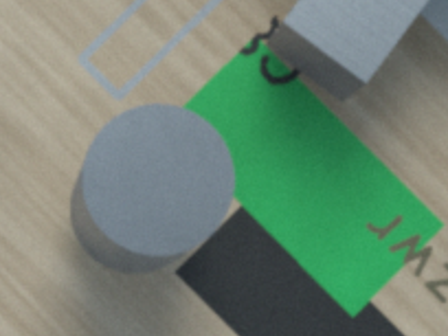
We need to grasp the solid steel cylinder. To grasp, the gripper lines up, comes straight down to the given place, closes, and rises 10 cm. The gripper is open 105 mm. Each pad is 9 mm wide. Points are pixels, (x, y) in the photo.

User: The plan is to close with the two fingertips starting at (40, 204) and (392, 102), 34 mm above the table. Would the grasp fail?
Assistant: No
